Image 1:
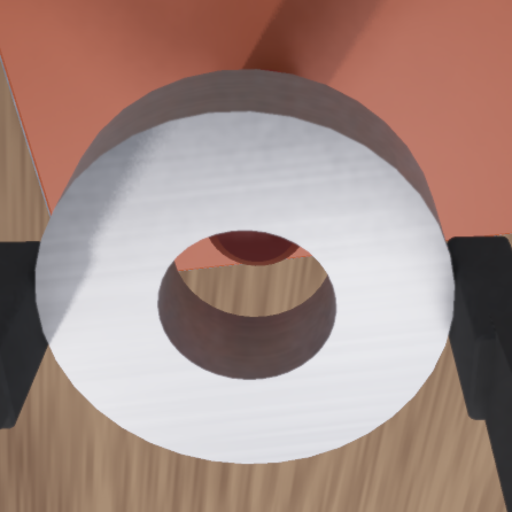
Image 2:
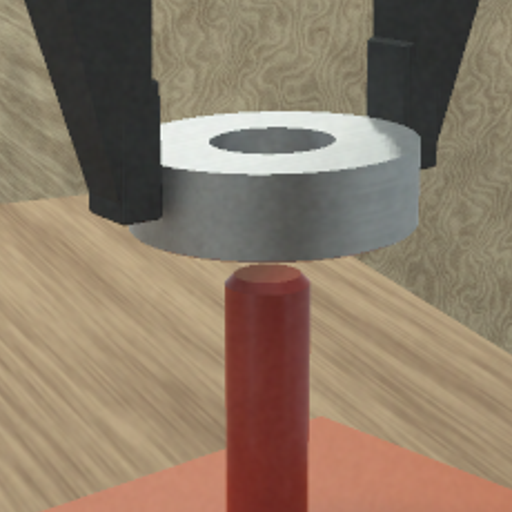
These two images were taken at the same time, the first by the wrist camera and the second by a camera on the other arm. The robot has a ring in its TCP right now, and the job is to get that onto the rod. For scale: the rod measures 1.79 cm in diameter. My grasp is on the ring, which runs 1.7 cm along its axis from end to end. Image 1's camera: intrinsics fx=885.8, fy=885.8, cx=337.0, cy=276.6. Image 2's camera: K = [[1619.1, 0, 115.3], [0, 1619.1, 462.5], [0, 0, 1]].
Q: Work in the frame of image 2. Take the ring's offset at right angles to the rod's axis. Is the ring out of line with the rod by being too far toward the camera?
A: Yes
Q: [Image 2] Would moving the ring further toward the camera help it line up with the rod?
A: No
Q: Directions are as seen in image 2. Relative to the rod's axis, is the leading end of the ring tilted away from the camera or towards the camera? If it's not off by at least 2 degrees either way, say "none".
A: none
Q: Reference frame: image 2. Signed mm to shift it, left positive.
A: 0.9 mm
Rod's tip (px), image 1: (256, 226)
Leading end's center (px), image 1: (253, 250)
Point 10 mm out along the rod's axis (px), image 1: (253, 255)
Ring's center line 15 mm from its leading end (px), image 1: (248, 301)
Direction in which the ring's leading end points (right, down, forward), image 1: [-0.04, -0.52, 0.85]
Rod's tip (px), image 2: (267, 273)
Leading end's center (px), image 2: (271, 222)
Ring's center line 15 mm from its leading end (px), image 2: (272, 149)
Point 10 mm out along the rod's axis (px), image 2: (267, 226)
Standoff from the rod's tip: 11.0 mm
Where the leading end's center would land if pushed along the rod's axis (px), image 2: (271, 275)
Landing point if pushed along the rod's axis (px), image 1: (256, 217)
